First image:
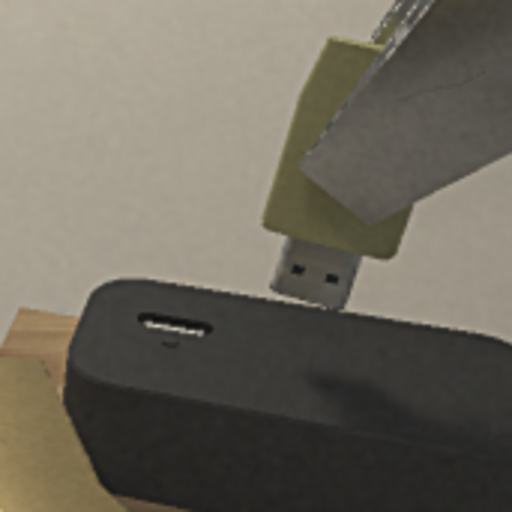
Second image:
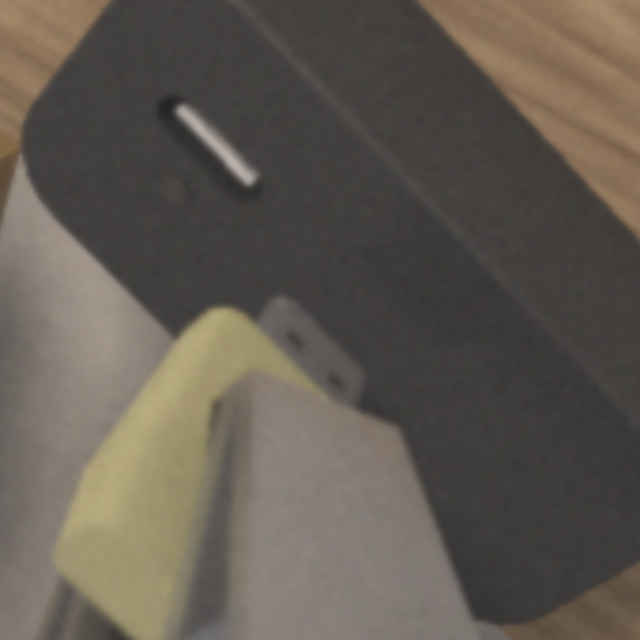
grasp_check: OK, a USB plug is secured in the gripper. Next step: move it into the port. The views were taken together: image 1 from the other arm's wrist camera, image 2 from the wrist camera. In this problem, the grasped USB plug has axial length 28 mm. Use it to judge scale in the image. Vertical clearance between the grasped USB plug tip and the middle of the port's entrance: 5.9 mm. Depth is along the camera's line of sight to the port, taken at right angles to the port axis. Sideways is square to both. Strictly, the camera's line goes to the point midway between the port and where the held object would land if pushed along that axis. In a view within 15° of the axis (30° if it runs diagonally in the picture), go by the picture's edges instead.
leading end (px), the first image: (306, 298)
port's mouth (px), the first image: (174, 323)
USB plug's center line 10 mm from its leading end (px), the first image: (334, 214)
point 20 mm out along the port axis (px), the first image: (200, 165)
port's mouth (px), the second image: (209, 150)
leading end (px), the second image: (317, 346)
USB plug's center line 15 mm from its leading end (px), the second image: (243, 476)
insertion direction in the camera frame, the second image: [0.39, -0.54, 0.74]
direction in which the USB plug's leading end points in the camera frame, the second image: [0.20, -0.52, 0.83]
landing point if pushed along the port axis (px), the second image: (358, 300)
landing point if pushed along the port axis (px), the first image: (296, 343)
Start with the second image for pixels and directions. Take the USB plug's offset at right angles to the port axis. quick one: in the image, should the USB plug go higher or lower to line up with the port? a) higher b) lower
a
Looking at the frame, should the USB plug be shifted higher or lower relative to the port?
Higher
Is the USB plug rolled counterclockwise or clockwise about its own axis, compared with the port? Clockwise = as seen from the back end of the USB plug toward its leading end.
clockwise
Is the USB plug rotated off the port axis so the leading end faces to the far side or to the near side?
far side
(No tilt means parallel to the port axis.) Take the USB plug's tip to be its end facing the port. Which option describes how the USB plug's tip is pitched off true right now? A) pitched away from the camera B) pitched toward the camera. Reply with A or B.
A
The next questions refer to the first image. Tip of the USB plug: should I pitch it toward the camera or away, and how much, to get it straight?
Away, 10.8°
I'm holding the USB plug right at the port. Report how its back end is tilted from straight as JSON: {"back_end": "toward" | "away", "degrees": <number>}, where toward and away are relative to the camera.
{"back_end": "away", "degrees": 10.8}
